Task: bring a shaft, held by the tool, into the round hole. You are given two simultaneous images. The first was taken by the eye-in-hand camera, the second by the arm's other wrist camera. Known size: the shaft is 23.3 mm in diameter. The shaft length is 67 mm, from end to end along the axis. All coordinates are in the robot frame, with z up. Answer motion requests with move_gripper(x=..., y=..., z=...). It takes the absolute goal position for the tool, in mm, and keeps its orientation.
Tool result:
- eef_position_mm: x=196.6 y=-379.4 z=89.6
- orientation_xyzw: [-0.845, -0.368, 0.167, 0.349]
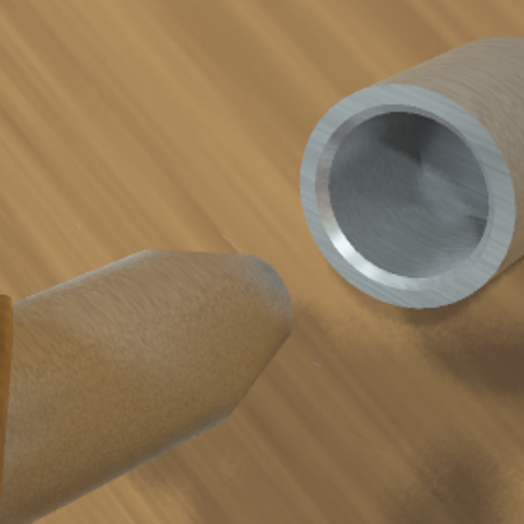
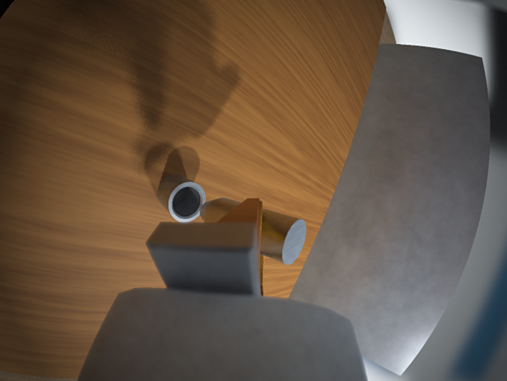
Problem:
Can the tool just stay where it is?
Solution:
move_gripper(x=196.6, y=-379.4, z=89.6)
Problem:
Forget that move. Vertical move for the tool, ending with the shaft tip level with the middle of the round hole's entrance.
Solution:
move_gripper(x=196.6, y=-379.4, z=57.5)
